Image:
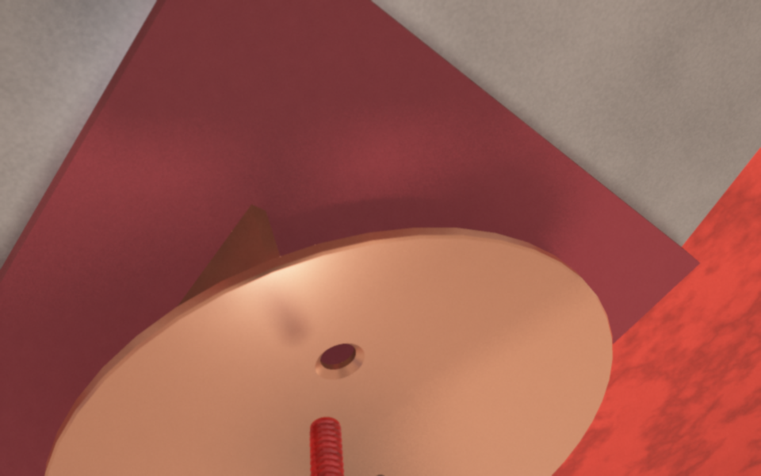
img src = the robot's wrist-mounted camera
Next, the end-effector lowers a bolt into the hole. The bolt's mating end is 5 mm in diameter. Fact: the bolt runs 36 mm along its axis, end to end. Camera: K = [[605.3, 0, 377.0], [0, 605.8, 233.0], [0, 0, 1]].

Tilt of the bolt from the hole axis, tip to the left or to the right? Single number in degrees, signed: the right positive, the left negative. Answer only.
+11

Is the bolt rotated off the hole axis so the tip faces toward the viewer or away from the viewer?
away

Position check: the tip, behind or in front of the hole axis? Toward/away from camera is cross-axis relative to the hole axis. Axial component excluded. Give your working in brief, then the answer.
Tip at (325,426), hole at (340,361)
Gap along the axis ≈ 10.3 mm
Pushed straight in, it lands at (310,376)
Its miss has a component of 3.9 px away from the viewer
Scale that way ≈ 3.82 px/mm
Offset = 3.9 / 3.82 = 1.0 mm
=> behind
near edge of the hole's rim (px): (336,350)
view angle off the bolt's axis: 48 degrees
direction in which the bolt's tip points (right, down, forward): [-0.11, -0.51, 0.85]
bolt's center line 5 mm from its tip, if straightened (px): (333,454)
